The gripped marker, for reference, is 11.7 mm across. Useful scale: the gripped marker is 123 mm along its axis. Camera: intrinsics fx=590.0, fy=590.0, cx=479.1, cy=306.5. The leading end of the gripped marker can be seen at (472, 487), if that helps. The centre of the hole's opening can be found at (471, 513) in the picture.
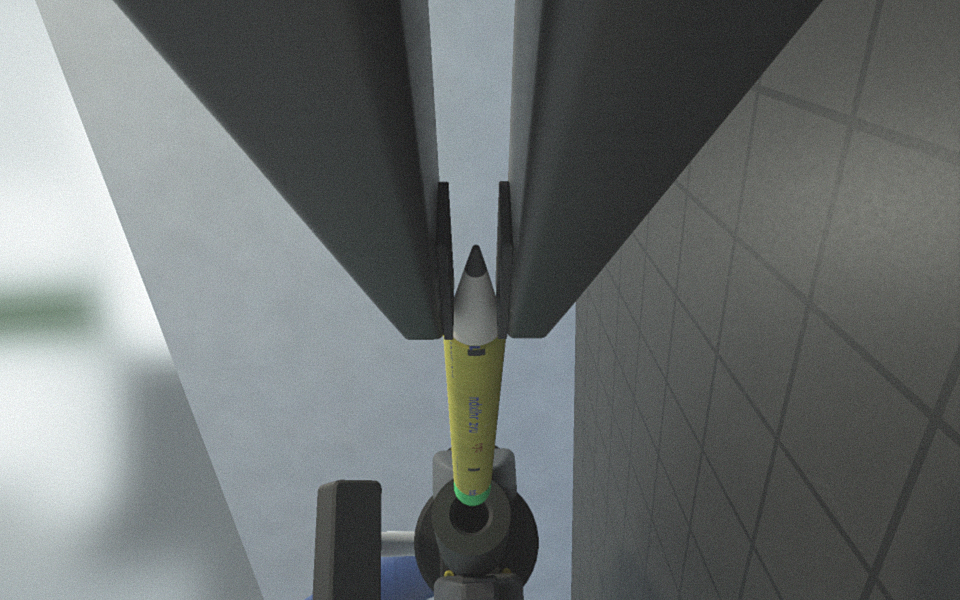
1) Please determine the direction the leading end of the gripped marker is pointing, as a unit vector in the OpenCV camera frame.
[-0.01, 0.55, 0.84]
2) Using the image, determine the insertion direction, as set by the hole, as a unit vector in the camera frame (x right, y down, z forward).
[0.00, 0.56, 0.83]
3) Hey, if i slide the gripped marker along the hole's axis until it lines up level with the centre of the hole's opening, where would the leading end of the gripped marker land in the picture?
(473, 504)
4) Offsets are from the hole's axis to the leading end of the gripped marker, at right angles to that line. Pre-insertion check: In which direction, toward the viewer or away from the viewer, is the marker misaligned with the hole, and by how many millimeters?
Away from the viewer, 2.9 mm
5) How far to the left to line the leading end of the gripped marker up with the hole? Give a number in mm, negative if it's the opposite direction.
0.8
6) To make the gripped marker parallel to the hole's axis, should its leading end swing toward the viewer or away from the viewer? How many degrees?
toward, 1°
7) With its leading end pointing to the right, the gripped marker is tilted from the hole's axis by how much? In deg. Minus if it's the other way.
-1
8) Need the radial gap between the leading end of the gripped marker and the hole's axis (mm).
3.0 mm
